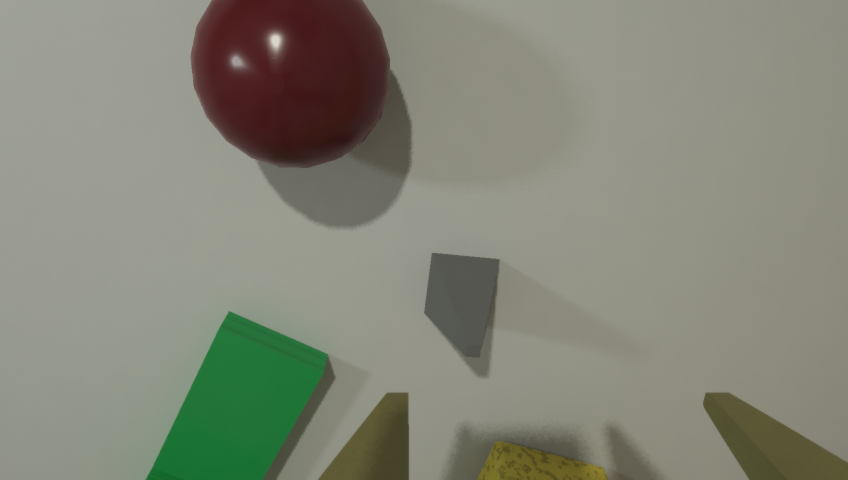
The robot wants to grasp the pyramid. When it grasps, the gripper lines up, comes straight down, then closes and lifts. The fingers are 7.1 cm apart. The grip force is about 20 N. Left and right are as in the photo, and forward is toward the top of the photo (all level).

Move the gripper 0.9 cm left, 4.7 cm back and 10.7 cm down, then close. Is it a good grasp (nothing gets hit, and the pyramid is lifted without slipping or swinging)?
Yes

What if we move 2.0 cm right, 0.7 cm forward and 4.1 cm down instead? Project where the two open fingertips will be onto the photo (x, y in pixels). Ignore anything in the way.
[474, 291] and [709, 292]

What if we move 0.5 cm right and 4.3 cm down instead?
[423, 309] and [653, 310]

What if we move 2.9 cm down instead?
[408, 333] and [656, 334]

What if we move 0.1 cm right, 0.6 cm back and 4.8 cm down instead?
[410, 317] and [632, 318]
